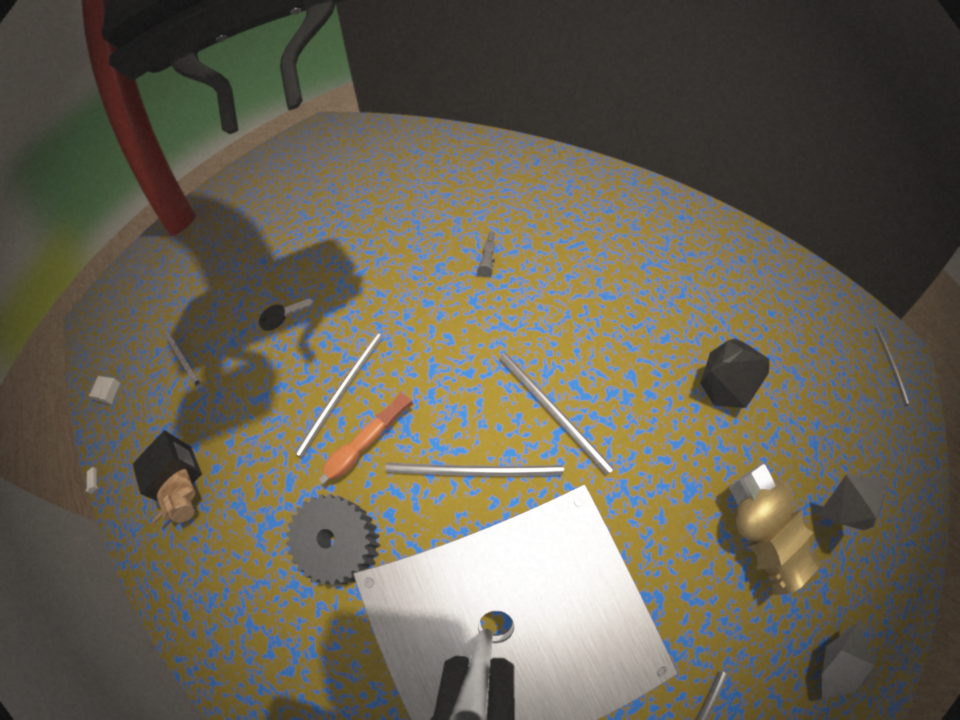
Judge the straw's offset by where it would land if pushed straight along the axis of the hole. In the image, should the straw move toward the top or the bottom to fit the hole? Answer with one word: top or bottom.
top
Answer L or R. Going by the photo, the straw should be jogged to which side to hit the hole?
R
